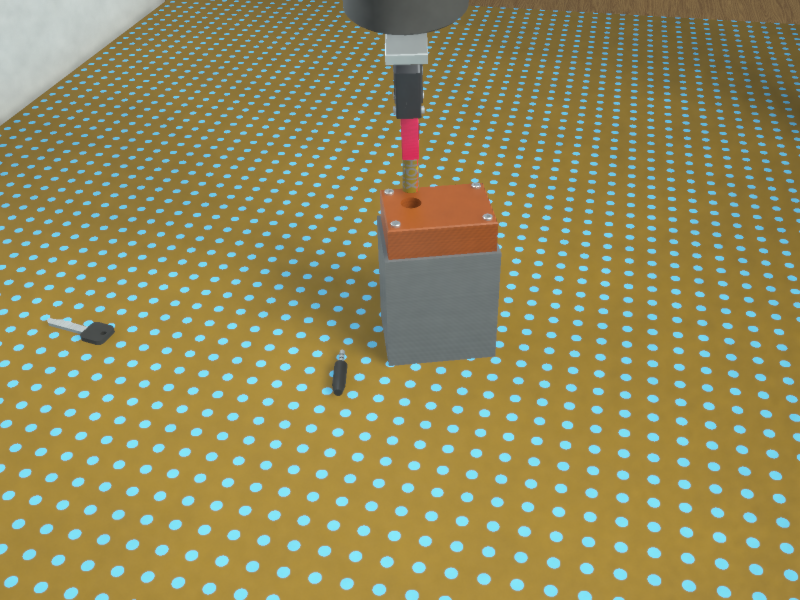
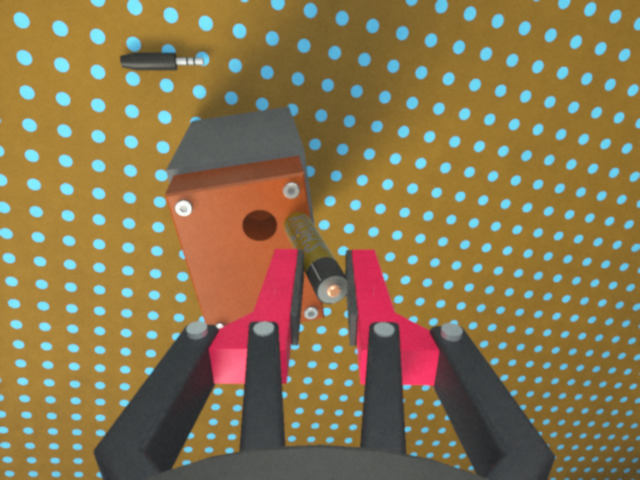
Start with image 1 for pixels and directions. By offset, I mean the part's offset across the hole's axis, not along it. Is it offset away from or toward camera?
Away
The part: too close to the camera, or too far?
Too far
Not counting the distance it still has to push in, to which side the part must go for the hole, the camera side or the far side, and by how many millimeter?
To the camera side, 13.8 mm.
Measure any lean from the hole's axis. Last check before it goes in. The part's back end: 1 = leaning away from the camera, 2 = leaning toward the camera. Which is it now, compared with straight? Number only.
1
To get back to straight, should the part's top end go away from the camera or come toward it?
Toward
